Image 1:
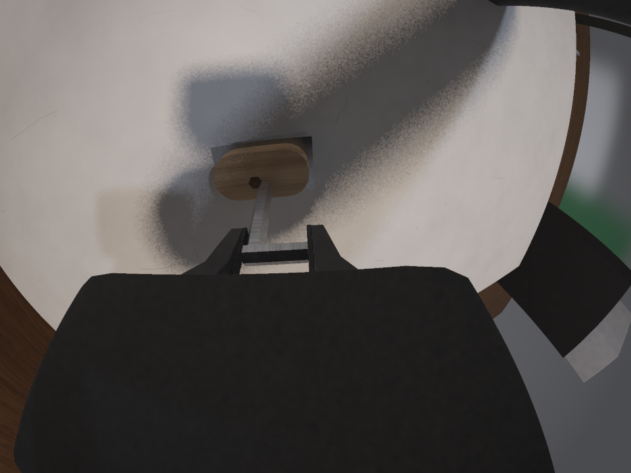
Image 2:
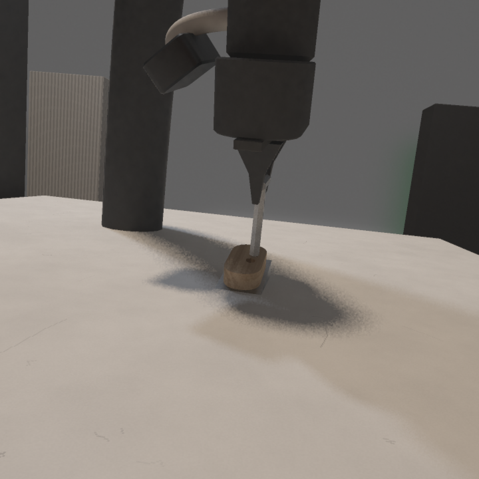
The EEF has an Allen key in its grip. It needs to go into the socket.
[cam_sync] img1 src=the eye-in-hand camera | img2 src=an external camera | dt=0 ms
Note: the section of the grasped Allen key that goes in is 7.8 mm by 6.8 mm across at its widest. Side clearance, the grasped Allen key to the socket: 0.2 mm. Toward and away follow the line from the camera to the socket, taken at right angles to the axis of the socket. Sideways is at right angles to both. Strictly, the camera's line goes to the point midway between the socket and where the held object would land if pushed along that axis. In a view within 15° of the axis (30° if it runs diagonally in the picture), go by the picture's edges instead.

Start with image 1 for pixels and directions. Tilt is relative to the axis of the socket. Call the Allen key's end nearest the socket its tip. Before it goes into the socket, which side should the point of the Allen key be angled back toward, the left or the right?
It should be angled back toward the right.

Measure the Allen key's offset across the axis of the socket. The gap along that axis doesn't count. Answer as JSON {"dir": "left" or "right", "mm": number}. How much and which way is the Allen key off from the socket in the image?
{"dir": "right", "mm": 6.1}

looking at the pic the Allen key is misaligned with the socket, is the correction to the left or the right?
to the left

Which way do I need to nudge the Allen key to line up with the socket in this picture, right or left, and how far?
Left, 6.1 mm
